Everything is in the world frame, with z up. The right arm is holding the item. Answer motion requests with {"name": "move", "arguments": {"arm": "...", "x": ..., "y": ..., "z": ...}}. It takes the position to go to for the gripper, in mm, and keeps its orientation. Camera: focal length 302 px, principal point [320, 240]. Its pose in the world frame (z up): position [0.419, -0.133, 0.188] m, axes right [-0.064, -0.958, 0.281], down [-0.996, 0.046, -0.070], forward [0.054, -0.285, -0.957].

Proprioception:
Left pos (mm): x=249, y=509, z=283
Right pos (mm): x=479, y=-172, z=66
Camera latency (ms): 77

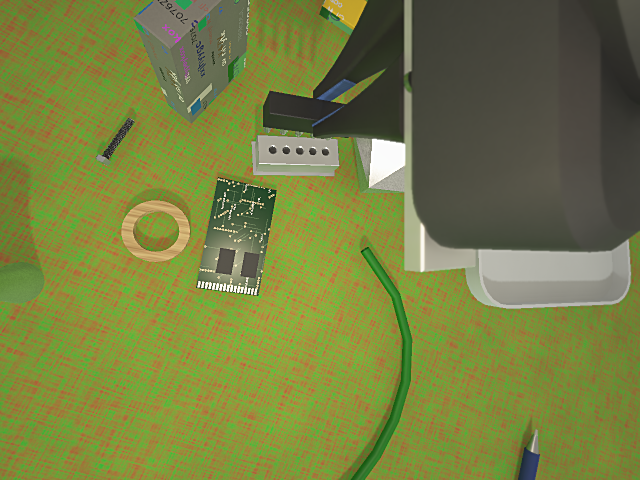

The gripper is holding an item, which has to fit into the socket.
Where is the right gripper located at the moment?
x=479, y=-172, z=66

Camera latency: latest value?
77 ms
